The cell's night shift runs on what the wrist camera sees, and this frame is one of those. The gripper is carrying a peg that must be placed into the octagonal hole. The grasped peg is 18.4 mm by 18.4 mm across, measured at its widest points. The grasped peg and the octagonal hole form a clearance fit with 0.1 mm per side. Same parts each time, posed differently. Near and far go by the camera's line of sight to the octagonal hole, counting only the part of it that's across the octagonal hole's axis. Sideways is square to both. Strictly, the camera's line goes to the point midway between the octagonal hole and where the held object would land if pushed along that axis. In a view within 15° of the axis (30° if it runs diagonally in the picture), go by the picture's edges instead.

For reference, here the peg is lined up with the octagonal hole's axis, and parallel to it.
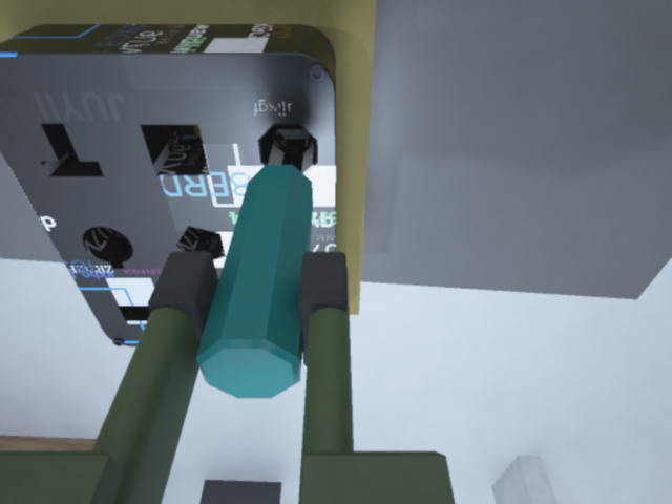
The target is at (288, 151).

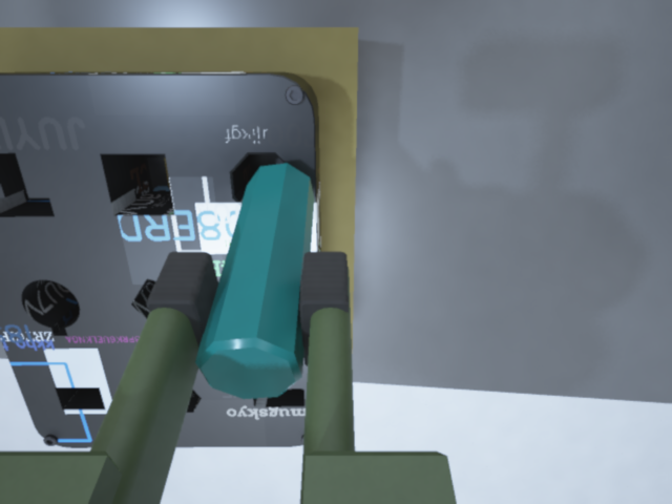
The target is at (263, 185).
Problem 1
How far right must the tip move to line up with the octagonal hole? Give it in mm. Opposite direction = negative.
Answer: -5.4
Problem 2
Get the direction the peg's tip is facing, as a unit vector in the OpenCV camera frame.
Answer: [0.00, -0.66, 0.75]
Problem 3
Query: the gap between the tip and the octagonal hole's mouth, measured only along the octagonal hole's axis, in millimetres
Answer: 4.1

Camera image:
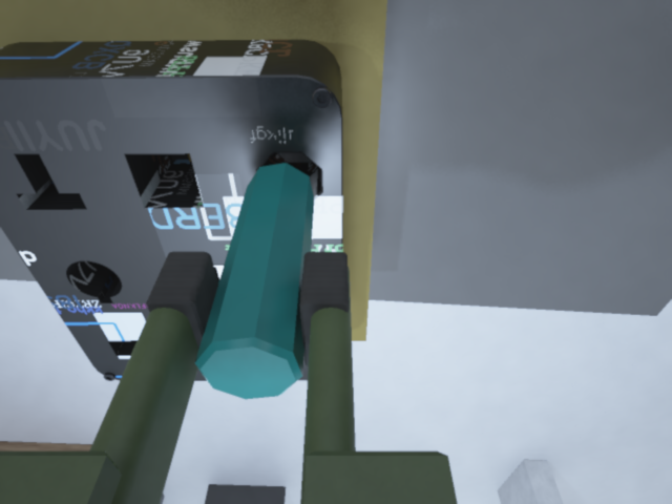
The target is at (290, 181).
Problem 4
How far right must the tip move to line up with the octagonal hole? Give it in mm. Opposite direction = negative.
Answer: 2.1
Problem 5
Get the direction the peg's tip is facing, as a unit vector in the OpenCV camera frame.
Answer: [0.00, -0.66, 0.75]
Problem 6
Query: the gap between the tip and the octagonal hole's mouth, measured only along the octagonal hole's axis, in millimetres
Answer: 5.1

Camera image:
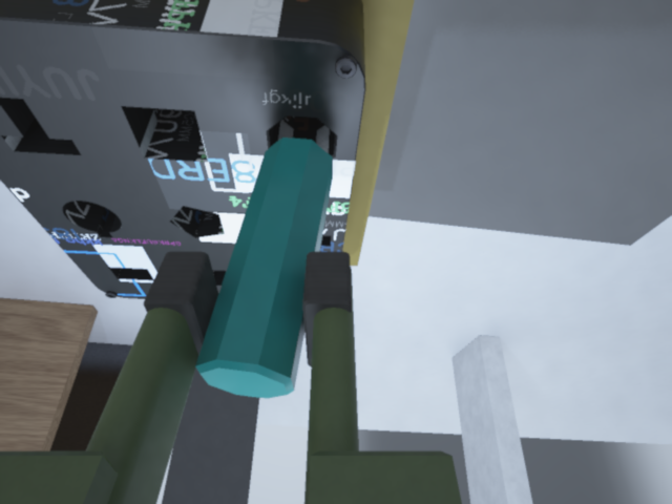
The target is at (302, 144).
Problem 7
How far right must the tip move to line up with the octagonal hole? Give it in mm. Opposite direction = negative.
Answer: 0.0
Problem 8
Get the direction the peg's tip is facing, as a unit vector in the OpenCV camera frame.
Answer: [0.13, -0.81, 0.57]
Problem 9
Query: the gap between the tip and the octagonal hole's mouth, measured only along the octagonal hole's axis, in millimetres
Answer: 7.0

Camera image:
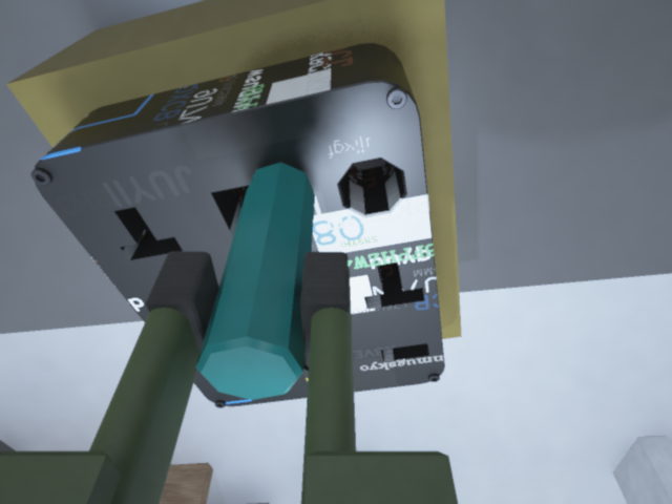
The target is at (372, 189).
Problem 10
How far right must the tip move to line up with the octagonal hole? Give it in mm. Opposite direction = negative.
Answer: 26.8
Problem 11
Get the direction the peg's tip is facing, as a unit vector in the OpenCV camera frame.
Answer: [0.00, -0.66, 0.75]
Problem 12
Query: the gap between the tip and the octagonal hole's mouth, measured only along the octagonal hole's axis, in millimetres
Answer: 1.1

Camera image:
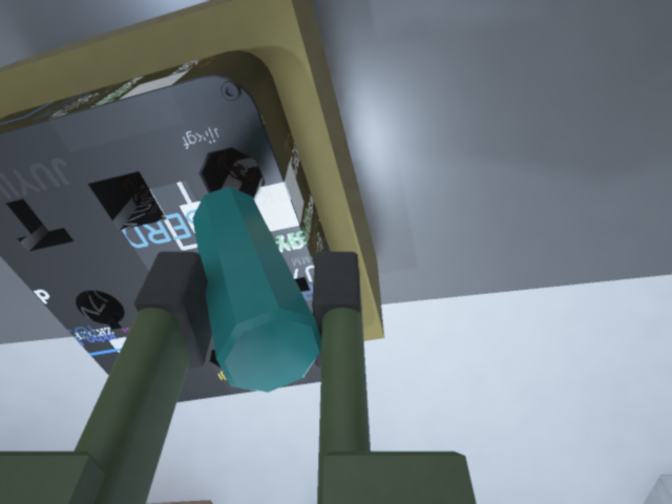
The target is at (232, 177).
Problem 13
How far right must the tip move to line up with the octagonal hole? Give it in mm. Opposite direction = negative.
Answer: -3.3
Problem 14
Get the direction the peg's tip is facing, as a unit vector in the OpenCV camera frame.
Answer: [-0.35, -0.47, 0.81]
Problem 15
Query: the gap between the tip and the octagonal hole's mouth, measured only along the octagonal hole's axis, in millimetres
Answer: 16.2

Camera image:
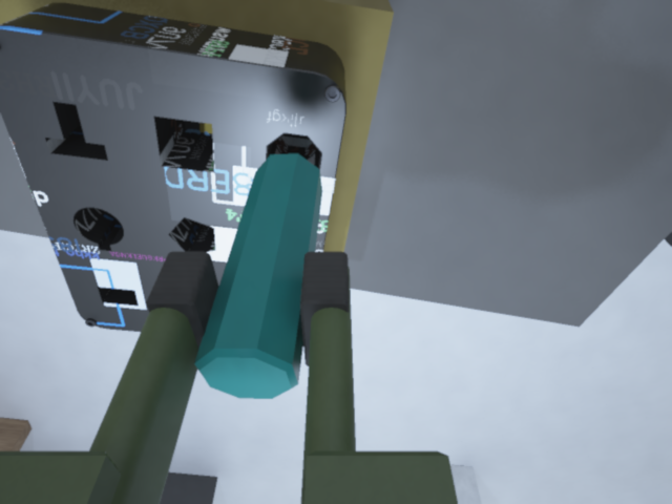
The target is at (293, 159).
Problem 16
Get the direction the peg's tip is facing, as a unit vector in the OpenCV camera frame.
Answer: [0.06, -0.72, 0.69]
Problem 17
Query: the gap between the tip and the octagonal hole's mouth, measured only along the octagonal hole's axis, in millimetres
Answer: 30.1

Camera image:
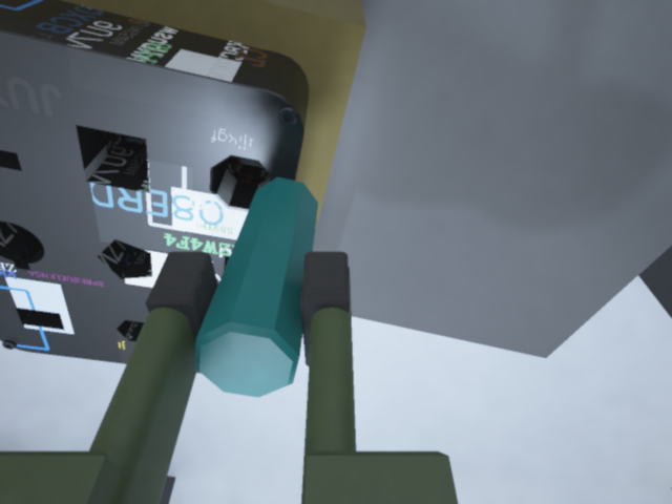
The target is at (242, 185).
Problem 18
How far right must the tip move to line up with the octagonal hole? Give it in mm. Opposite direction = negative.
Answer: -14.3
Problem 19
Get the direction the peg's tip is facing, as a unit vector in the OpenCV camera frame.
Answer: [0.02, -0.56, 0.83]
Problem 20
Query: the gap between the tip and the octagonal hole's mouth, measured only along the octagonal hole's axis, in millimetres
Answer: 8.0
